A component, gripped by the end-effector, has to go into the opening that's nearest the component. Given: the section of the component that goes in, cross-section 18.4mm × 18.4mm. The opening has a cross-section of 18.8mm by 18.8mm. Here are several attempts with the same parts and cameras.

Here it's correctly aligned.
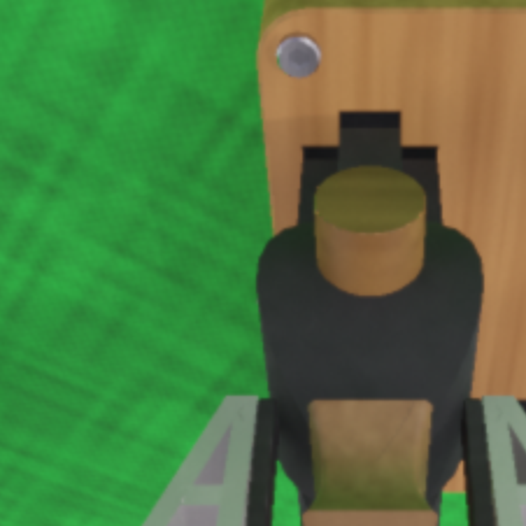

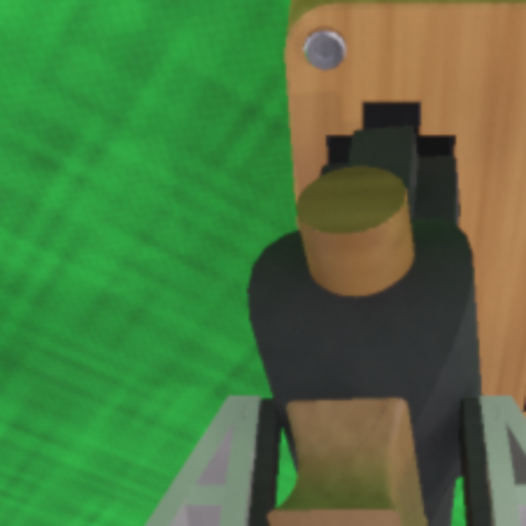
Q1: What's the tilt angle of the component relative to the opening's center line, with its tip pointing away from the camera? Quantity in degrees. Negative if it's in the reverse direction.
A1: 0
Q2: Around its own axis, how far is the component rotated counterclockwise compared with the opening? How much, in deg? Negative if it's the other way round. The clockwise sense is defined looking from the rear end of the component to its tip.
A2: 8
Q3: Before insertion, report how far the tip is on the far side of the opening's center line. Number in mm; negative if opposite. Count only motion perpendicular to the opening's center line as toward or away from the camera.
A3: -2.9
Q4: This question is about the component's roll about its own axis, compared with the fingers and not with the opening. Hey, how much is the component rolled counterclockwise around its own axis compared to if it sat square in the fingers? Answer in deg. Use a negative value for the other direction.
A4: 8
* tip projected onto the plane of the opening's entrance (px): [391, 142]

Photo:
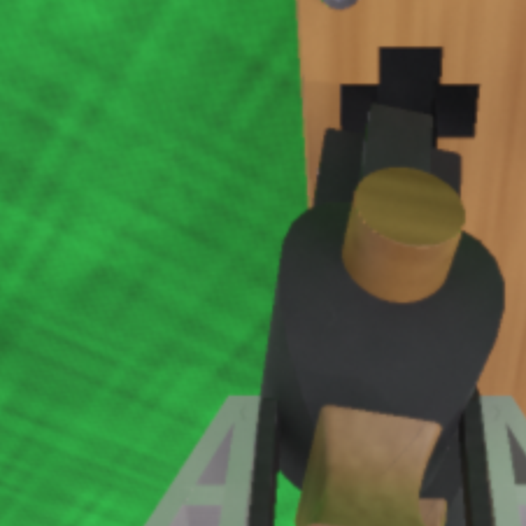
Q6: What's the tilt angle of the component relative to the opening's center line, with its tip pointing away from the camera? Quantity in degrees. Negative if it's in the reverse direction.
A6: -5
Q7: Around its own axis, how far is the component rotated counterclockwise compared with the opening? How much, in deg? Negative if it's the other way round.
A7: -10
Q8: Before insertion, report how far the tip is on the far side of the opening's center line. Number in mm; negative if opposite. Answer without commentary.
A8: 3.9
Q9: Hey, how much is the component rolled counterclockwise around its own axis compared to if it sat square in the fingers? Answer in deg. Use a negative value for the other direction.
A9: -10
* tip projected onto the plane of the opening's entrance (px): [387, 137]
